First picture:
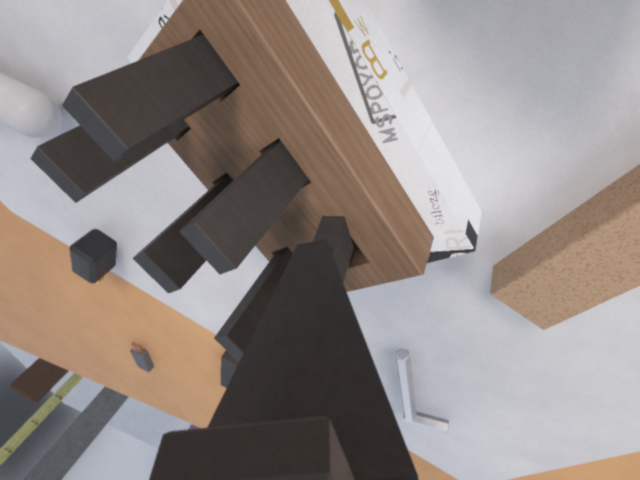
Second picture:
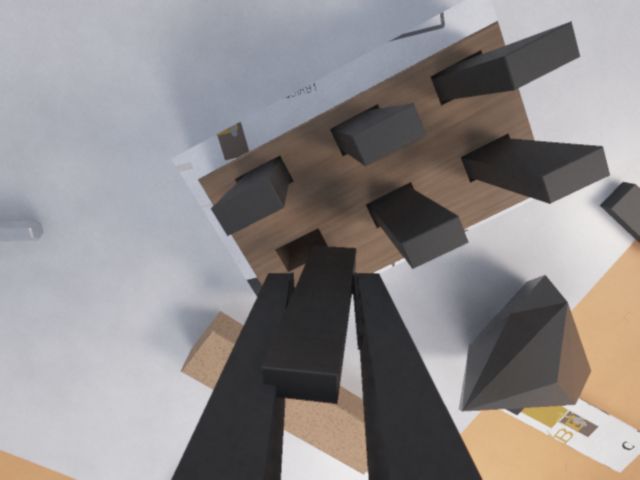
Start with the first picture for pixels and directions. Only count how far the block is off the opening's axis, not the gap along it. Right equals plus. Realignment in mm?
5 mm
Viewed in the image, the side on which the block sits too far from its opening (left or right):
Left
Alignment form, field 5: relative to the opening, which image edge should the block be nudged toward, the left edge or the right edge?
Right edge
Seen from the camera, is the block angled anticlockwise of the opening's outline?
No
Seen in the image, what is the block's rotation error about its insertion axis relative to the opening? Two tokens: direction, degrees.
clockwise 27
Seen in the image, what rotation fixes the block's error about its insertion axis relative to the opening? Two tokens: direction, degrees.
anticlockwise 27
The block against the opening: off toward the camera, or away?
toward the camera
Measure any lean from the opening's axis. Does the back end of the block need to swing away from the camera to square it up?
No
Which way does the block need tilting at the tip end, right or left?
Right
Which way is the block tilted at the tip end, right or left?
Left
